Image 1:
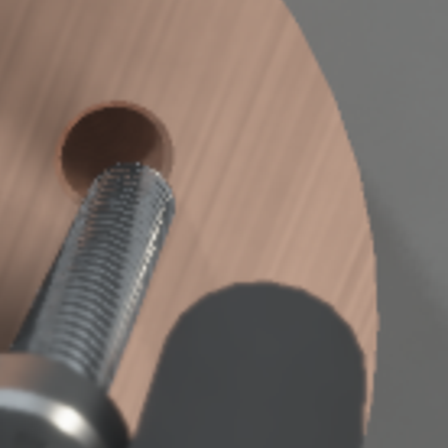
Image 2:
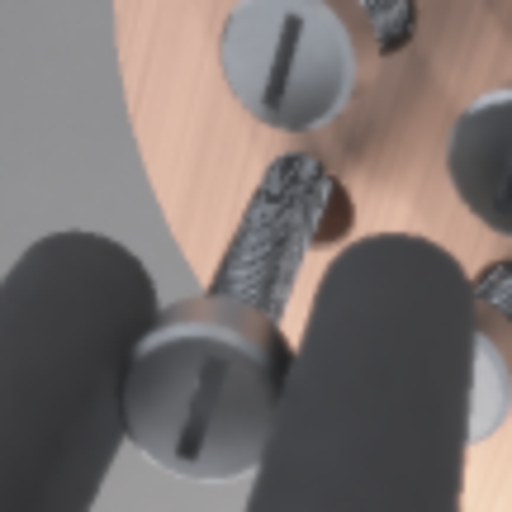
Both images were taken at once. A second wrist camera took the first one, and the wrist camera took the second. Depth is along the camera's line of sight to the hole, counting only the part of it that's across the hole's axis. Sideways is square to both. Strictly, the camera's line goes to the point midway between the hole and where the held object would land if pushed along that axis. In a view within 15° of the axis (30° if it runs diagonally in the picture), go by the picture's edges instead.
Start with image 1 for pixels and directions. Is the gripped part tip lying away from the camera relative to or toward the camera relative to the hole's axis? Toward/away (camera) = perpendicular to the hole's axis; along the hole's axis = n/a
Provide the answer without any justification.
Away

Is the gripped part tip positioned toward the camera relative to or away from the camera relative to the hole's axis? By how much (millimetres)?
Away, 3.0 mm

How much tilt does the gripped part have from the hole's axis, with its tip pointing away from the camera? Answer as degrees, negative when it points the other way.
8.8

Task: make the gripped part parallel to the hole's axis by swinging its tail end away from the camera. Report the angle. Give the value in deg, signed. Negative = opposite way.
8.8
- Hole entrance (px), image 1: [114, 158]
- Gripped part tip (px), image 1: [132, 202]
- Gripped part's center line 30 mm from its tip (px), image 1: [54, 382]
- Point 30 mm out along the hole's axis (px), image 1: [211, 325]
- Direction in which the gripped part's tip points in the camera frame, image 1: [0.00, -0.33, 0.94]
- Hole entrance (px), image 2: [314, 208]
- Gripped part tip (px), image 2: [296, 181]
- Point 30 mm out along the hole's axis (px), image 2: [138, 345]
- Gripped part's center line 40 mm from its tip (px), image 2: [213, 379]
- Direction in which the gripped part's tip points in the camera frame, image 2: [0.00, -0.33, 0.94]
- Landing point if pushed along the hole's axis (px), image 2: [301, 177]
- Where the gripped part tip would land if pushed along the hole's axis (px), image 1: [129, 197]

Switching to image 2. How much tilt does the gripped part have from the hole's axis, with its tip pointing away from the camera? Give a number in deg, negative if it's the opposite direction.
15.1
